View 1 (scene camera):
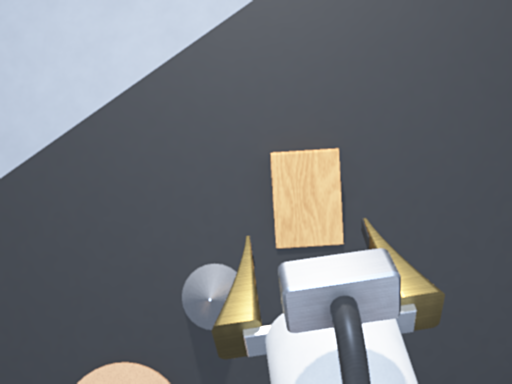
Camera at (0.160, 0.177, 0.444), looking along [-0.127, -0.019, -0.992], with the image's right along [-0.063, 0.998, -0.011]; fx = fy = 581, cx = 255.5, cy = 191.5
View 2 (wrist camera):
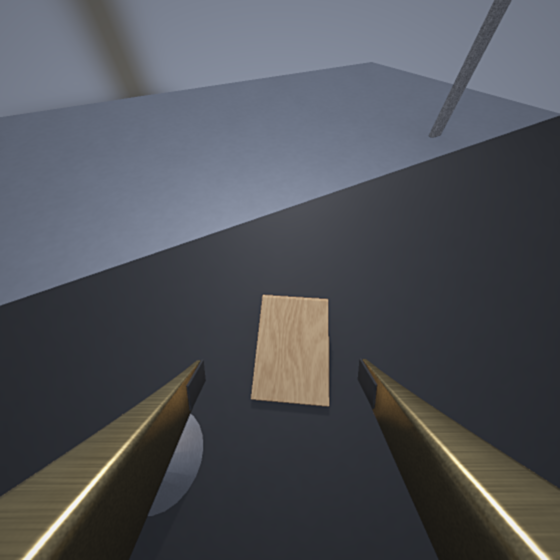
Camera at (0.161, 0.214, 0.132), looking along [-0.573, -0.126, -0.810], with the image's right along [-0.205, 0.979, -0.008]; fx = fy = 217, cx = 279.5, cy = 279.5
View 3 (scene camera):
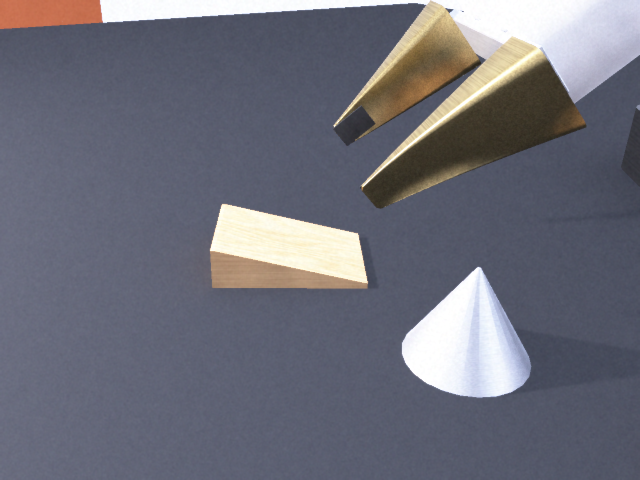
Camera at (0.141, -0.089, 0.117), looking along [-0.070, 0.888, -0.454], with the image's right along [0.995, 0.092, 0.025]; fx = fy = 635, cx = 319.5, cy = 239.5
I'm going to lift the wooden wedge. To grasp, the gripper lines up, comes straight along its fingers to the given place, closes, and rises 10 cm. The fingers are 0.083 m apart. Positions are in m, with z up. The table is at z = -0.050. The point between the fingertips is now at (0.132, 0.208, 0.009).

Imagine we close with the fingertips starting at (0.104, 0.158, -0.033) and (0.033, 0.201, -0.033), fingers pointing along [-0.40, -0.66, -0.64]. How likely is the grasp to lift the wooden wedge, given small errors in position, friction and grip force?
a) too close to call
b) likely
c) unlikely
c
